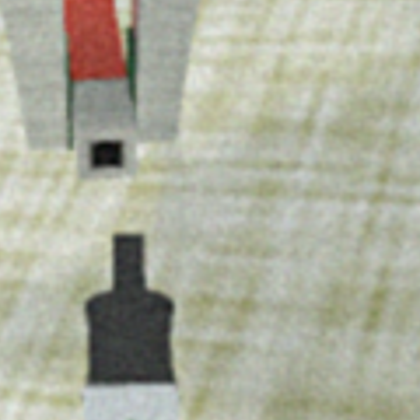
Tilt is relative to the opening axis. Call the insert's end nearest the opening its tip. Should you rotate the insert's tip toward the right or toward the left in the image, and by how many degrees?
Toward the left, 5°
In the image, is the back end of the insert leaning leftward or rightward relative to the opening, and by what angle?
Leftward, 5°
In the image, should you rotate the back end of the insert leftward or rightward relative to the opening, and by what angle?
Rightward, 5°
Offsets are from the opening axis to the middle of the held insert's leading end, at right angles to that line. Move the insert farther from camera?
No
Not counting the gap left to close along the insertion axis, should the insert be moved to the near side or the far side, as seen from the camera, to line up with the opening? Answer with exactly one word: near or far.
near
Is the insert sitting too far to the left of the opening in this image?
No
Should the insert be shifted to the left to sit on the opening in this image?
Yes
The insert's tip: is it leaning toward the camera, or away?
toward
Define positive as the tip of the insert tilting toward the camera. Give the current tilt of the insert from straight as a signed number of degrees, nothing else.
2
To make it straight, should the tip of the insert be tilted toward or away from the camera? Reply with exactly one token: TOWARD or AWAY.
AWAY
